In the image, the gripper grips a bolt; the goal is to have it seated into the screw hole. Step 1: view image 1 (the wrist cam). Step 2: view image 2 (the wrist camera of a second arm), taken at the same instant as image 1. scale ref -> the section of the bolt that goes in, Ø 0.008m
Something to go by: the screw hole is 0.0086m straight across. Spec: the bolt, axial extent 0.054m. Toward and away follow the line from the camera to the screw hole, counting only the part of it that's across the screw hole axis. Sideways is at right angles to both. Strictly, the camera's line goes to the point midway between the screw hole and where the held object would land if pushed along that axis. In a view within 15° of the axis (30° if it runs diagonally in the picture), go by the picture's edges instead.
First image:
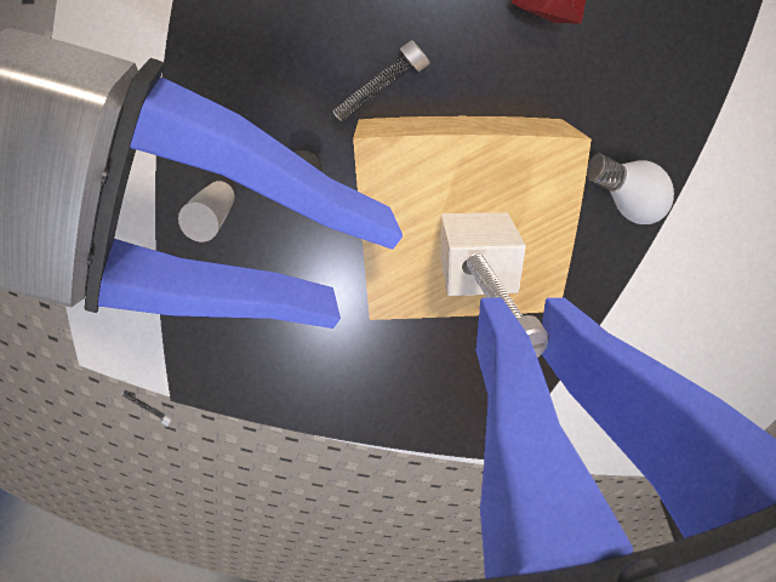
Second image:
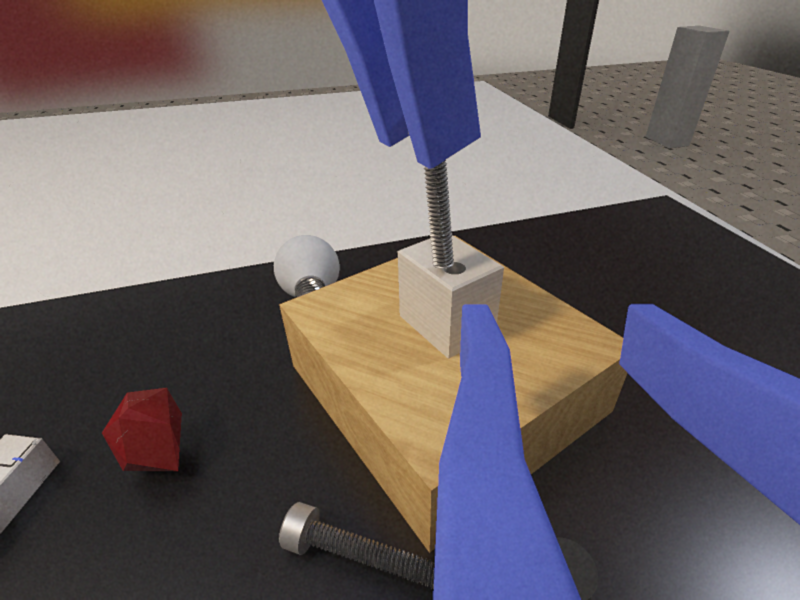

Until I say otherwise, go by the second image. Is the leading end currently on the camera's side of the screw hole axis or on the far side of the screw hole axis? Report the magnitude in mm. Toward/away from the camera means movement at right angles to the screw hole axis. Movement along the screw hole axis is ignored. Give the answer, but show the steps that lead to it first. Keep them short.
The second image: leading end at (443, 264), screw hole at (454, 268)
The first image: leading end at (474, 260), screw hole at (471, 266)
Let g be the gap along the axis, d the offset away from the second image's camera, and s the offset to the right in the second image
s ≈ -4.1 mm
In the second image it looks 1.1 mm out along the axis: 0.84 g + 0.55 d + 0.01 s = 1.1
In the first image it looks 2.0 mm across the axis (right is positive): 0.52 d - 0.85 s = 2.0
Solving: g = 3.2 mm, d = -2.9 mm
=> 2.9 mm to the camera's side

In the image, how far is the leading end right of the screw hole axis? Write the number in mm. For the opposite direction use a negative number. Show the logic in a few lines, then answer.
Leading end at (443, 264), screw hole at (454, 268)
Gap along the axis ≈ 3.3 mm
Pushed straight in, it lands at (443, 272)
Its miss has a component of 11.1 px left
Scale that way ≈ 2.72 px/mm
Offset = 11.1 / 2.72 = 4.1 mm
=> -4.1

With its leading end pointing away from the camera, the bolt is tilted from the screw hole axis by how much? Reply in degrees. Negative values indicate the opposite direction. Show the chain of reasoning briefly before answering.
Leading end at (443, 264)
30 mm back along its center line: (436, 182)
If it were straight, that would be at (446, 186)
The difference has a component of 5.3 px away from the camera
At about 1.25 px/mm, that's 5.3 / 1.25 = 4.2 mm
Its rear end leans asin(4.2 / 30) = 8° that way, so its leading end points towards the camera
=> -8

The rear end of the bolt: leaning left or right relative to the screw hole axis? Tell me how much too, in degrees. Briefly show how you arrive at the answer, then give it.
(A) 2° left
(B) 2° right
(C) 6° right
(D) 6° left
Leading end at (443, 264)
30 mm back along its center line: (436, 182)
If it were straight, that would be at (446, 186)
The difference has a component of 10.1 px left
At about 3.05 px/mm, that's 10.1 / 3.05 = 3.3 mm
Its rear end leans asin(3.3 / 30) = 6° that way, so its leading end points right
=> D
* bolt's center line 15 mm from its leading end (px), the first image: (487, 280)
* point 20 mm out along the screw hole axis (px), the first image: (479, 293)
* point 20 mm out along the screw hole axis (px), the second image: (457, 219)
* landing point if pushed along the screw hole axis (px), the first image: (473, 256)
